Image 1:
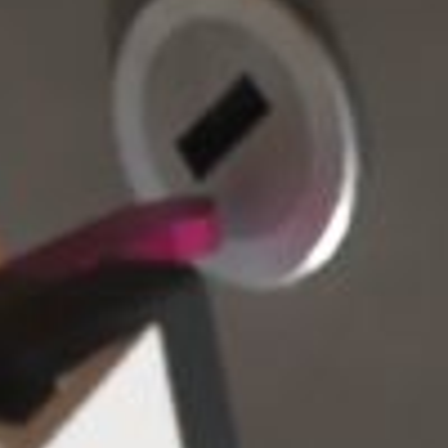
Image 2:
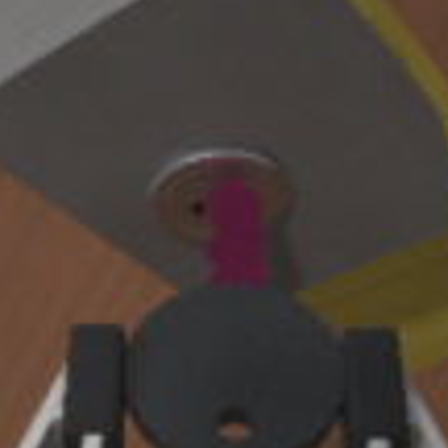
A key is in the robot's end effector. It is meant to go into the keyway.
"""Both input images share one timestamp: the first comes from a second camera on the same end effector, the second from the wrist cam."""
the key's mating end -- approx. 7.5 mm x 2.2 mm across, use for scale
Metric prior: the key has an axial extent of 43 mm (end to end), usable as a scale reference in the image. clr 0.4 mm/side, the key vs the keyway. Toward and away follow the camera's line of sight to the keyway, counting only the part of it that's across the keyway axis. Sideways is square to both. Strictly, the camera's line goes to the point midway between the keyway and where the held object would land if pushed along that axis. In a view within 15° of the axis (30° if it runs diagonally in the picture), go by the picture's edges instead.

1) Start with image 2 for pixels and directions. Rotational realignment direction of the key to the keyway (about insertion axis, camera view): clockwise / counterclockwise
counterclockwise
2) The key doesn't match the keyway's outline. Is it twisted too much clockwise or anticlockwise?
clockwise
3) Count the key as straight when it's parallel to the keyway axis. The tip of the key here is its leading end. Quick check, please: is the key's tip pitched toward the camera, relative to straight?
No
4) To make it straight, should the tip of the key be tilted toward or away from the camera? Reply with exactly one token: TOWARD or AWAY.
TOWARD
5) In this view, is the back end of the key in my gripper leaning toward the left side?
Yes
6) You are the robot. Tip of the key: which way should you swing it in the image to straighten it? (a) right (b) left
b
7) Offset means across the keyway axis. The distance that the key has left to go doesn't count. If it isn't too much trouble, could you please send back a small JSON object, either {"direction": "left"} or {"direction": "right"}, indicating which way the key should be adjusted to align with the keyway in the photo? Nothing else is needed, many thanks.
{"direction": "left"}
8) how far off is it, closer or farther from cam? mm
closer, 4.9 mm
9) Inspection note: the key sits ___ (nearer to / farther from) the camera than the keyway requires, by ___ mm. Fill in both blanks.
Nearer to, 4.9 mm
